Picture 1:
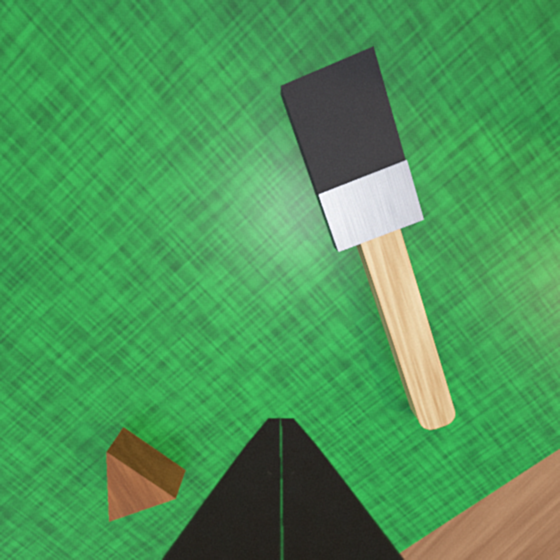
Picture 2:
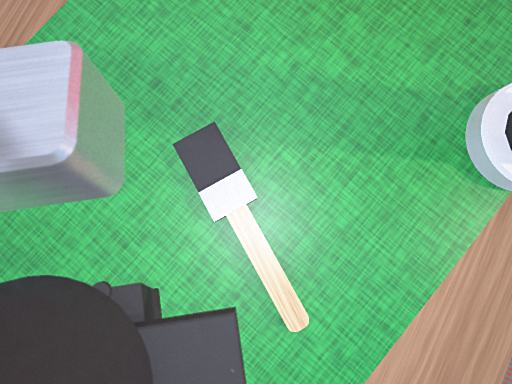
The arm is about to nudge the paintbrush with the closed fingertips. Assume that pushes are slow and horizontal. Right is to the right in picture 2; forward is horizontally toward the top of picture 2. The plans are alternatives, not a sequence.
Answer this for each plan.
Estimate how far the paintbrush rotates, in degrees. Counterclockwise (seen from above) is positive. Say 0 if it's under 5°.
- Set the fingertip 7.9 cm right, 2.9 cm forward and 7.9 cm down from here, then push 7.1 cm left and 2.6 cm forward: -21
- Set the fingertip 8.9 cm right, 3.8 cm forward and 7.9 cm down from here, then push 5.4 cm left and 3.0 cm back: -24
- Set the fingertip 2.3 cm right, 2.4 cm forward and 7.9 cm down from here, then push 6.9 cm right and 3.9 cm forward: 45
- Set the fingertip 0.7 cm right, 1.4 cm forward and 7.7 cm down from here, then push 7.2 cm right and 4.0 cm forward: 36
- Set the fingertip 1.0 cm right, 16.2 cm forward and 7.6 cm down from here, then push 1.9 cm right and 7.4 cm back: 0
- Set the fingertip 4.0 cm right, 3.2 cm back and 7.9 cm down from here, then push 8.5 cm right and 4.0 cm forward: 34
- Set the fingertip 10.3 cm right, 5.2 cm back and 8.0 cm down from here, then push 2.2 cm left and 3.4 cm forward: 0
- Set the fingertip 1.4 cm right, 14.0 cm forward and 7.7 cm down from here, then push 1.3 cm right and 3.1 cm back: 0
